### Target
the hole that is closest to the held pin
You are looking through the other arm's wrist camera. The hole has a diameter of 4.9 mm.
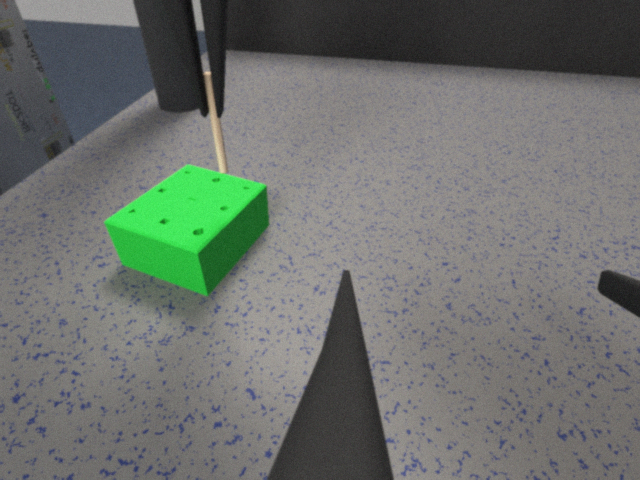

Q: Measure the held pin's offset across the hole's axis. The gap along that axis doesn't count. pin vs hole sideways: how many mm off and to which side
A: 2.9 mm, right
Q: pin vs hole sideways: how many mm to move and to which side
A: 2.9 mm, left
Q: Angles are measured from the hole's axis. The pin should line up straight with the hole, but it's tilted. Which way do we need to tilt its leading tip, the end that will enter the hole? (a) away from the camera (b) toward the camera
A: a
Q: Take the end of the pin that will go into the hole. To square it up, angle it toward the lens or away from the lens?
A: Away from the lens
